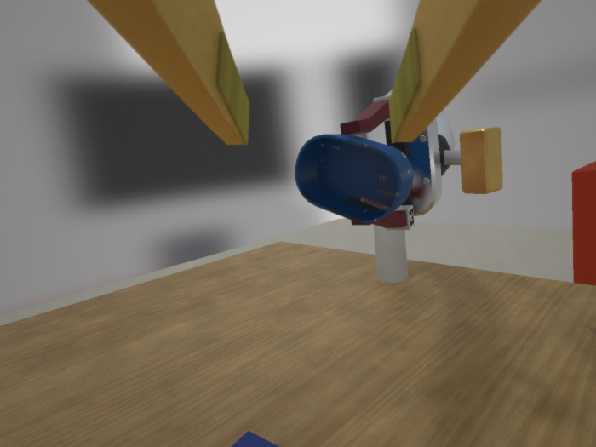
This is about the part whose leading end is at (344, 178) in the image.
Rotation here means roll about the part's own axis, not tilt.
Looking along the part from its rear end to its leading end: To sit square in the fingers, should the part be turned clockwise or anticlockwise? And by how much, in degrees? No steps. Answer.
clockwise, 23°
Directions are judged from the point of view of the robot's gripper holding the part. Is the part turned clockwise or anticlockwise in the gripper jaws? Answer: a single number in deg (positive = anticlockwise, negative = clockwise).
23
